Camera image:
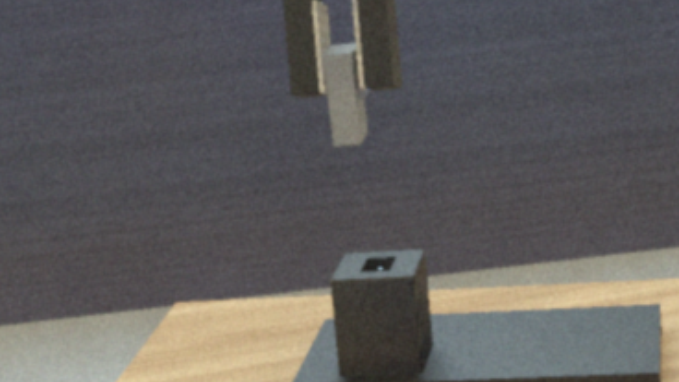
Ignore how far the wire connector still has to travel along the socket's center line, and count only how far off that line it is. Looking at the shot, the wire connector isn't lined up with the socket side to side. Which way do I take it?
Right
